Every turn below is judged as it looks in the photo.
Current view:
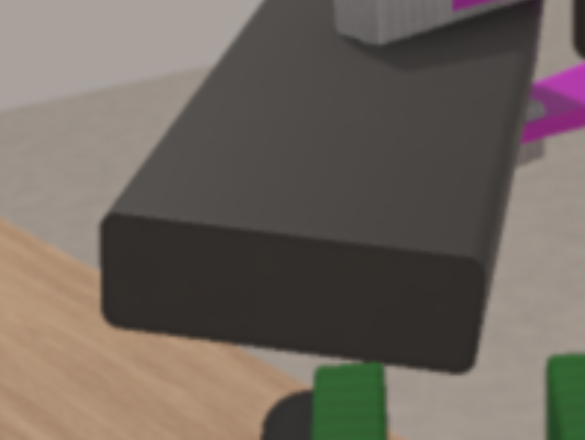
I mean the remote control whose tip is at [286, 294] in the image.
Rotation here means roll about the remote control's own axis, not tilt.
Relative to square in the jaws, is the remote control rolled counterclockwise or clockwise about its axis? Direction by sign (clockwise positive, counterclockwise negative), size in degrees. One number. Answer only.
7
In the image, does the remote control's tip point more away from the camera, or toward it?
Toward
